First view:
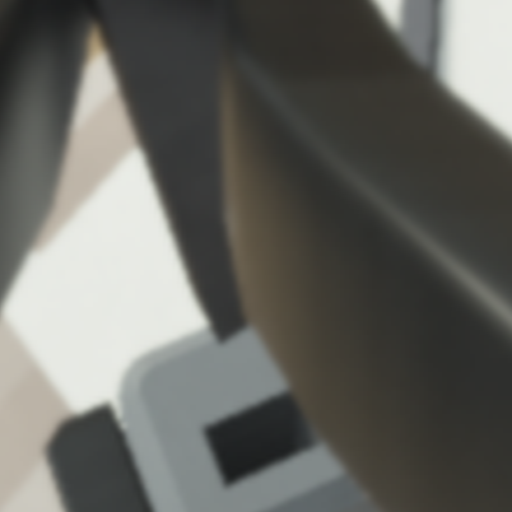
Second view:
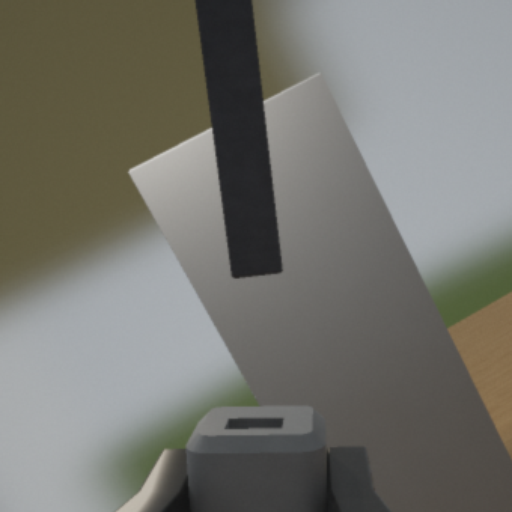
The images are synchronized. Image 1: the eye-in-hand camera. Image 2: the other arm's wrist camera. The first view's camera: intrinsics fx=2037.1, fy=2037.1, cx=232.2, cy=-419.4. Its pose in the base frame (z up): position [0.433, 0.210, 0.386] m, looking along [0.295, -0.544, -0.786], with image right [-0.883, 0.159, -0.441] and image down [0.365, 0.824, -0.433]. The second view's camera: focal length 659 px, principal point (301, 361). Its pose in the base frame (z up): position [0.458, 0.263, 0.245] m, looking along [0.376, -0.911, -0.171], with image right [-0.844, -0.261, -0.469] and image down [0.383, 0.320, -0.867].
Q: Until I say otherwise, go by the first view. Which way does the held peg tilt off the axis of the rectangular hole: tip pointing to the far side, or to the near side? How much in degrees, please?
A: 2° to the far side
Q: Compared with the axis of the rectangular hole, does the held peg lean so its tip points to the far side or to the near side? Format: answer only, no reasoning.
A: Far side
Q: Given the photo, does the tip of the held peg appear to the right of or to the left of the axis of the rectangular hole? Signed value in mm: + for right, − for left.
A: 0
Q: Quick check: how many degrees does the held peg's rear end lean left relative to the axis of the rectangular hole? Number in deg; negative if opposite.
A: 4
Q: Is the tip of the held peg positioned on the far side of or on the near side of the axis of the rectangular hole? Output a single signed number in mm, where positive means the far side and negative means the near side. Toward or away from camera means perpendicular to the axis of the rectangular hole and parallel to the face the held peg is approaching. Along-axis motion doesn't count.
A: 4
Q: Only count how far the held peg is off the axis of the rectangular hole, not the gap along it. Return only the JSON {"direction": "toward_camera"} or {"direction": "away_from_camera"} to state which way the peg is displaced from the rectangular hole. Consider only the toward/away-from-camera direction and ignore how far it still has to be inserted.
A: {"direction": "away_from_camera"}
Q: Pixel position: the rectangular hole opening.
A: (261, 435)
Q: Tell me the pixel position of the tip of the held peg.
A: (250, 296)
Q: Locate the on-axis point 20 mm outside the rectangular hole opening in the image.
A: (258, 354)
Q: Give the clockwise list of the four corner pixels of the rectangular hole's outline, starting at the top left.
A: (201, 427), (296, 385), (322, 444), (225, 488)
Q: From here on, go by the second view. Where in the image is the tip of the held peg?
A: (257, 275)
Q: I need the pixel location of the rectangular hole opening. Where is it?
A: (254, 423)
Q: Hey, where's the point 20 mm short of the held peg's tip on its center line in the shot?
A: (240, 135)
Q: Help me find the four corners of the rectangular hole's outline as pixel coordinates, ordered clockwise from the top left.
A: (228, 418), (283, 417), (282, 428), (224, 429)
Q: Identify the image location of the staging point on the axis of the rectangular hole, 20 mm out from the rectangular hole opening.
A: (249, 291)
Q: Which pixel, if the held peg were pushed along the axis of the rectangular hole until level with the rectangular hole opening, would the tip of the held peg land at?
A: (262, 416)
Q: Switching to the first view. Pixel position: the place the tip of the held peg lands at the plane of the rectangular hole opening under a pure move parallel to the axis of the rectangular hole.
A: (254, 390)
